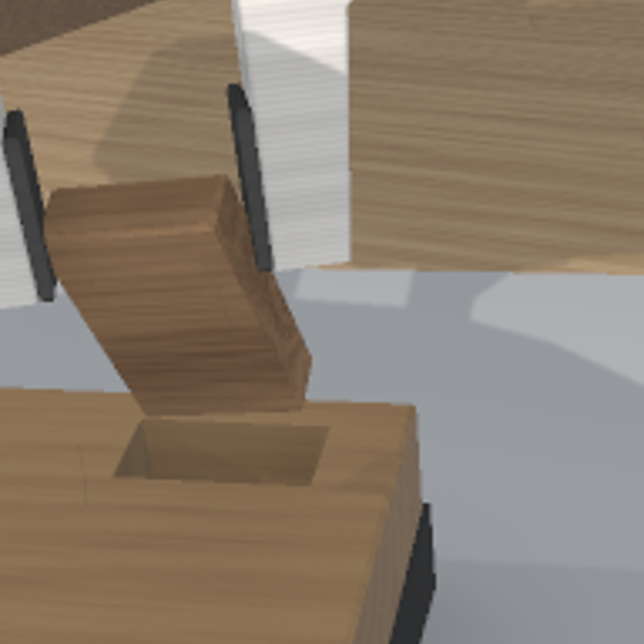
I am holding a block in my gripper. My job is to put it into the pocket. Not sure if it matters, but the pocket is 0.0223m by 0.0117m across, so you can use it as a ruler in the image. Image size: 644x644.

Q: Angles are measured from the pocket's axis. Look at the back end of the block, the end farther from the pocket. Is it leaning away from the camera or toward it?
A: Toward it

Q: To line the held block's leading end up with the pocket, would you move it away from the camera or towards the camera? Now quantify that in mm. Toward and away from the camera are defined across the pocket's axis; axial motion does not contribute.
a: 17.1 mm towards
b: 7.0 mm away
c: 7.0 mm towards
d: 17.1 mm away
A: b

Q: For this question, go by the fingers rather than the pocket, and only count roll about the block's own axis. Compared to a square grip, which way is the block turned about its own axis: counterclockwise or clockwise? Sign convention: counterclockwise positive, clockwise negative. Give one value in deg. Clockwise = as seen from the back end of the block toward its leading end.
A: -20

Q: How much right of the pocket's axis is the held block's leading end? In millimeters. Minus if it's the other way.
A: 1.9

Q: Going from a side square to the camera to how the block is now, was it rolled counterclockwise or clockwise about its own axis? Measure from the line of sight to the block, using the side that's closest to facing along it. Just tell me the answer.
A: Clockwise

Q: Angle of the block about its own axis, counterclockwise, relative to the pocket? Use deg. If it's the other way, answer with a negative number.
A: -2
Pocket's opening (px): [223, 451]
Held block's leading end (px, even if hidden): [230, 391]
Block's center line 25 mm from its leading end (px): [132, 212]
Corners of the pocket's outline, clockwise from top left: [141, 418], [330, 426], [310, 486], [112, 477]
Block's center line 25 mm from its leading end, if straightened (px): [192, 152]
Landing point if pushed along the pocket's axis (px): [245, 484]
